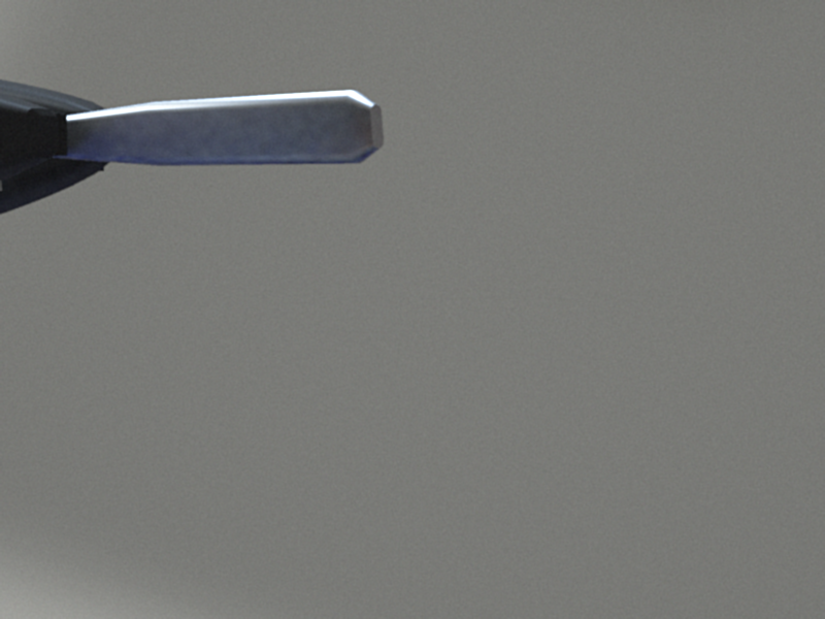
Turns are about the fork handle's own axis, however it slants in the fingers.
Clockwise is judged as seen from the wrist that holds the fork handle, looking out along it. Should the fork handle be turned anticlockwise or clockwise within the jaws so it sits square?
anticlockwise
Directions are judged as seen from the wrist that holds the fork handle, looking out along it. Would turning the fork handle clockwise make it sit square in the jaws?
no
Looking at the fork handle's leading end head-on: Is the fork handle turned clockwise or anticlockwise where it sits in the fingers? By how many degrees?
7° anticlockwise
